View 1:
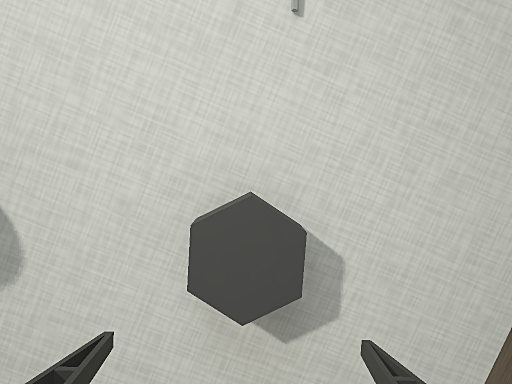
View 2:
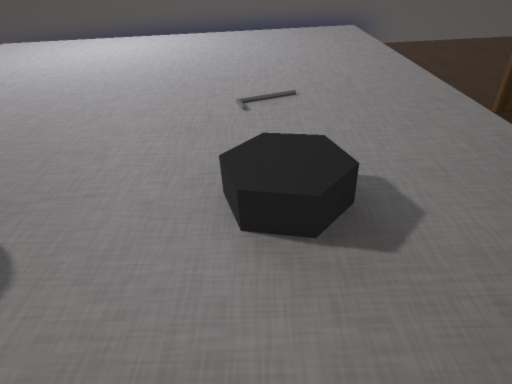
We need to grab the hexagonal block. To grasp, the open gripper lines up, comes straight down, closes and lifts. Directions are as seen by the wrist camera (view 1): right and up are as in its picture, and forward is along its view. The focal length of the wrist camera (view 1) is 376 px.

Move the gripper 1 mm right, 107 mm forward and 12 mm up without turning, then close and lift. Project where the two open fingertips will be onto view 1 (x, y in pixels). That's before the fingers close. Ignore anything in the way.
[174, 260] and [318, 266]

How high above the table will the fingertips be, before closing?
27 mm

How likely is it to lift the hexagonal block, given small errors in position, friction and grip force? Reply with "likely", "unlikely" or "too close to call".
likely

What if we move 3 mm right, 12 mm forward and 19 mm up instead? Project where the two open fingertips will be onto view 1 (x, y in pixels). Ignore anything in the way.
[130, 282] and [359, 291]

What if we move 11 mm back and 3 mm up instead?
[102, 343] and [369, 352]

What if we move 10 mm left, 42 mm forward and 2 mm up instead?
[124, 302] and [317, 308]

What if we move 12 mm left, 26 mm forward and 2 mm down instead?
[110, 321] and [320, 328]

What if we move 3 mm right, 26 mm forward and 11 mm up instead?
[140, 293] and [351, 301]
